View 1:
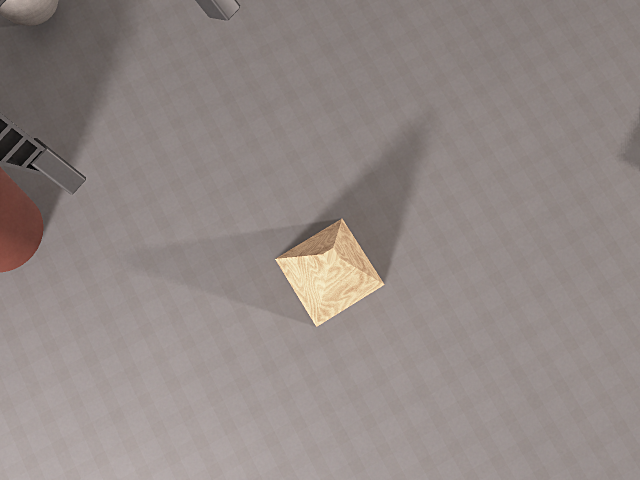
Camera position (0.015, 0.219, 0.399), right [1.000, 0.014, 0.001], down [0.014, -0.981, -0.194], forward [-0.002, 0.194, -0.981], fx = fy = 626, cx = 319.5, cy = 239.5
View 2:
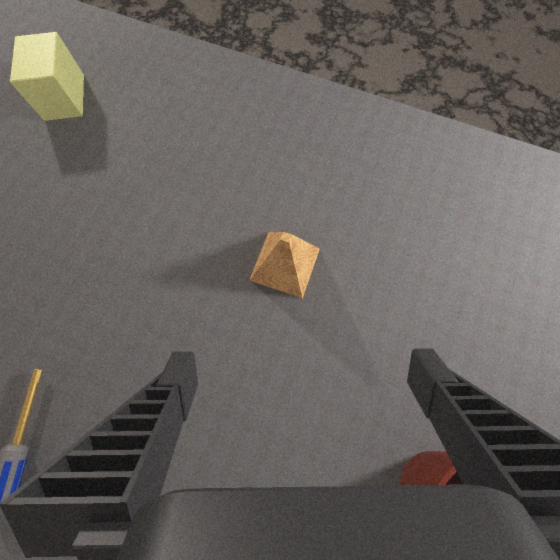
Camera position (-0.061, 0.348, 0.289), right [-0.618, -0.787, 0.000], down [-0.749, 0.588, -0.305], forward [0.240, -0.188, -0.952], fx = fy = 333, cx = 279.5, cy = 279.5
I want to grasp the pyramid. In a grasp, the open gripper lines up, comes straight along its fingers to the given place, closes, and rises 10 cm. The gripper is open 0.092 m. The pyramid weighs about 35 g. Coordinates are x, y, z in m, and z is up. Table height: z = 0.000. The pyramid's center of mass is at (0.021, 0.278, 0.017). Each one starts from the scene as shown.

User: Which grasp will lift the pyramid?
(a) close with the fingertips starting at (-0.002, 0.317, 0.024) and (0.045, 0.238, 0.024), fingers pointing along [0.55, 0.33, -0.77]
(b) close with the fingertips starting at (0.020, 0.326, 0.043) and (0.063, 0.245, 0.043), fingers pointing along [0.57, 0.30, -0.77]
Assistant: (a)
